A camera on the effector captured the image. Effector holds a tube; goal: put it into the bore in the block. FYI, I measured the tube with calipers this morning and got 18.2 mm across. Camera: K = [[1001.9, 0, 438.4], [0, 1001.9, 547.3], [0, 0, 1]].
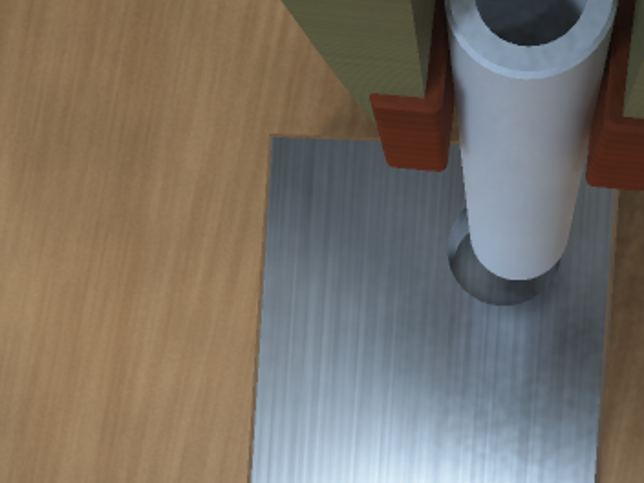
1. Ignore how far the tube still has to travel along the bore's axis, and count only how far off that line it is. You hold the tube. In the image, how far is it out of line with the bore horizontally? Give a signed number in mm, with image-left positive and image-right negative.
-2.7 mm
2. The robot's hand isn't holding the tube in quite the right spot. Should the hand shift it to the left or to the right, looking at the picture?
It should shift it to the left.
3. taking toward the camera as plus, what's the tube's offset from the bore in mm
+0.6 mm
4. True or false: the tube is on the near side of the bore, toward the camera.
True
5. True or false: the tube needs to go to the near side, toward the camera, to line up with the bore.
False
